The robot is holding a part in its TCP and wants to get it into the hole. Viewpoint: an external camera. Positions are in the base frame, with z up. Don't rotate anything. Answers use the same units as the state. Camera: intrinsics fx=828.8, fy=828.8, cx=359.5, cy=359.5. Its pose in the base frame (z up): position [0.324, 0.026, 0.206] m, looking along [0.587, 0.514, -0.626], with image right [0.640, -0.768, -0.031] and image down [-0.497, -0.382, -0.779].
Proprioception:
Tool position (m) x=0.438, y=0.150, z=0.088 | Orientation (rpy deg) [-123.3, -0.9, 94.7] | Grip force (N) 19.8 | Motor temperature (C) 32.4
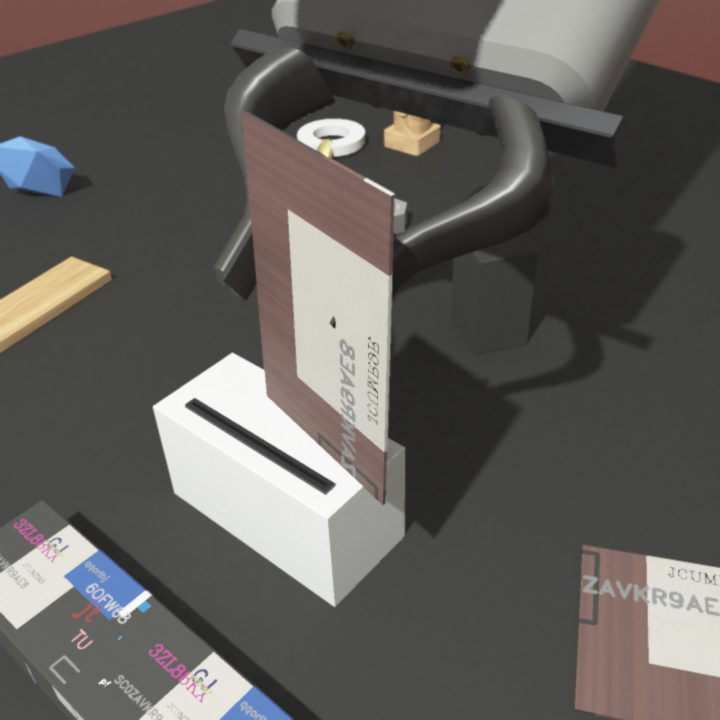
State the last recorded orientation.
[-123.3, -0.9, 94.7]
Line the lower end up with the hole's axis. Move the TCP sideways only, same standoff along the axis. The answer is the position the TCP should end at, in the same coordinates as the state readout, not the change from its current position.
x=0.432, y=0.171, z=0.088
